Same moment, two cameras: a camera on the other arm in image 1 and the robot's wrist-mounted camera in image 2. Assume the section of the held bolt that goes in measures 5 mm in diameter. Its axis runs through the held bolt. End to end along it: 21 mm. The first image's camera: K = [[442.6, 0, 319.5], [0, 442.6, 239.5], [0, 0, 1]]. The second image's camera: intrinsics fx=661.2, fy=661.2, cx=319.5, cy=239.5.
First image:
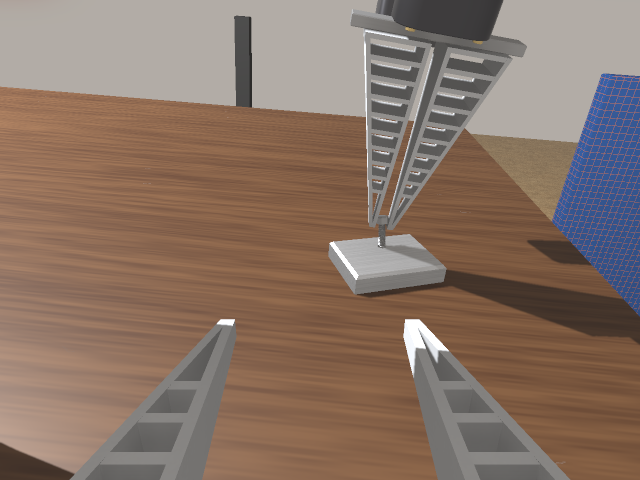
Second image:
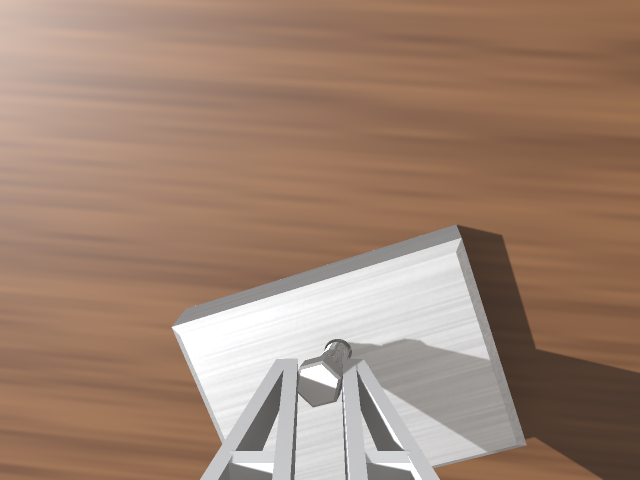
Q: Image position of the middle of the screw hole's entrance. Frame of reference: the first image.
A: (381, 246)

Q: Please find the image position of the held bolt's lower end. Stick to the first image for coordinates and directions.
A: (381, 245)

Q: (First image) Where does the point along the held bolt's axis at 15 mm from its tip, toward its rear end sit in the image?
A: (382, 224)

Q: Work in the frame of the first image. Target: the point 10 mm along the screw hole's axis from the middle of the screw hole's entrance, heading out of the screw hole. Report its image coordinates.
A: (383, 233)

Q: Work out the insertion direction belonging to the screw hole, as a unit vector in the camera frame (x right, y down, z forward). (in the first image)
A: [-0.07, 0.88, 0.46]

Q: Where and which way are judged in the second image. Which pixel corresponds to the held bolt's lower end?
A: (337, 352)

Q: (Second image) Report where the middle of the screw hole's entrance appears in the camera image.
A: (338, 351)

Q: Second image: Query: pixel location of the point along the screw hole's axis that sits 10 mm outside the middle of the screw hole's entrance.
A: (334, 373)

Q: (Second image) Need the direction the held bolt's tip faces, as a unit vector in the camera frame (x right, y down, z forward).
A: [0.20, -0.11, 0.97]

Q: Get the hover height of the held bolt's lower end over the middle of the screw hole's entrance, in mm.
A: 1

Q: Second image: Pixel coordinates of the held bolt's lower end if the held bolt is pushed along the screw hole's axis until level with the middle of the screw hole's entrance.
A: (338, 351)

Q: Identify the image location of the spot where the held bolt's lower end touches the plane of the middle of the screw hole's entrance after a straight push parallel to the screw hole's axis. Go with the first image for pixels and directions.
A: (381, 246)

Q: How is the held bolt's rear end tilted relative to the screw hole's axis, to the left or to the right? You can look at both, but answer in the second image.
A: Left

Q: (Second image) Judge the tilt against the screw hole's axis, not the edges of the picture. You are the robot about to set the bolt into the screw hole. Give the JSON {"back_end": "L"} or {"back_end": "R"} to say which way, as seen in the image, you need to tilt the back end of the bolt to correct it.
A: {"back_end": "R"}

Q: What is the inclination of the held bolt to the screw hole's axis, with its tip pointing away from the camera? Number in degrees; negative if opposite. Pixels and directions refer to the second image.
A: +8

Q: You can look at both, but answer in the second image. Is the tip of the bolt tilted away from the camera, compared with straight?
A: Yes
